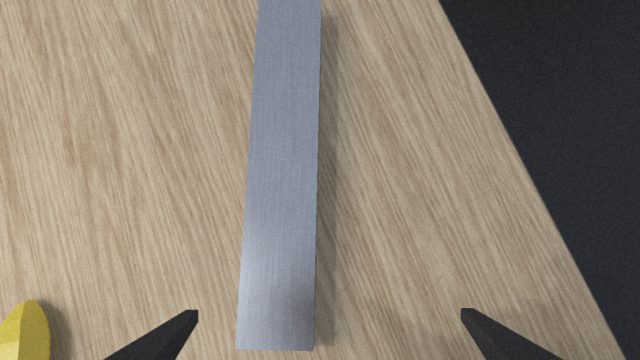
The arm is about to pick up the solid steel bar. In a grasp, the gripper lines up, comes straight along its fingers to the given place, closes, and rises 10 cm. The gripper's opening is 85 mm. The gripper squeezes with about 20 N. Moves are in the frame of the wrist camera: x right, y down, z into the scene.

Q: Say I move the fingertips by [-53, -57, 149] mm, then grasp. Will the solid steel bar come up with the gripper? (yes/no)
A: no

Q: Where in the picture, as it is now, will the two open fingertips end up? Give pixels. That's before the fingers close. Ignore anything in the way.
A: [185, 160] and [309, 159]

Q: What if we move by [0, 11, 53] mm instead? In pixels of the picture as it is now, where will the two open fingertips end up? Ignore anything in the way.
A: [232, 300] and [420, 299]

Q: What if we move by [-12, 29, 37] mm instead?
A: [195, 356] and [401, 356]

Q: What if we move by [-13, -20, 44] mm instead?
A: [198, 236] and [395, 234]

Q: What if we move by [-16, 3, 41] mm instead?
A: [189, 290] and [390, 288]
